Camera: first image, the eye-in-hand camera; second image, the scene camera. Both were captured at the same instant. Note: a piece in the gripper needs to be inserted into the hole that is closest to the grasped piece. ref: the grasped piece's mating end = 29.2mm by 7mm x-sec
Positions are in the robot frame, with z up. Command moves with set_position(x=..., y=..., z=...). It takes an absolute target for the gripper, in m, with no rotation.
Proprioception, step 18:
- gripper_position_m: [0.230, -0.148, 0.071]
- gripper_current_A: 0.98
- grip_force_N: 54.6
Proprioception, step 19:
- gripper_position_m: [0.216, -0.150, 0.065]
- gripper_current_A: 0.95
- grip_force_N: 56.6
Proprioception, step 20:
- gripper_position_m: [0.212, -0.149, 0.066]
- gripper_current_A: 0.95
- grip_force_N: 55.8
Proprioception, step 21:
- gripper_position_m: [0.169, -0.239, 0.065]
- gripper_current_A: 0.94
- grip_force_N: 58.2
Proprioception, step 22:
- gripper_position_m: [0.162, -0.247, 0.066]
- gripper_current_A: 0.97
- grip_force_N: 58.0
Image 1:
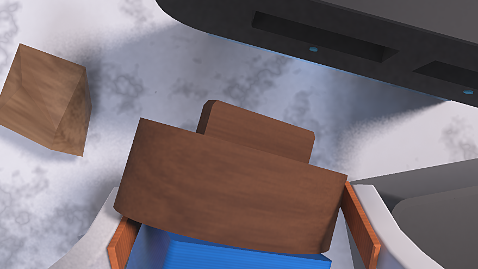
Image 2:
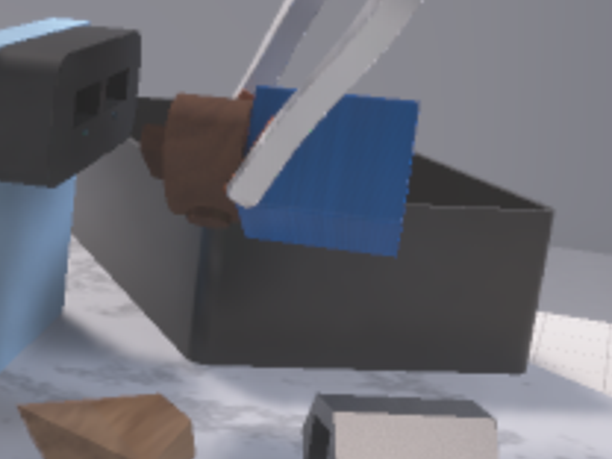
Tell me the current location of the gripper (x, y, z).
[0.162, -0.247, 0.066]
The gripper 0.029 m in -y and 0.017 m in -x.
set_position(x=0.145, y=-0.276, z=0.066)
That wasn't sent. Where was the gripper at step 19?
[0.216, -0.150, 0.065]
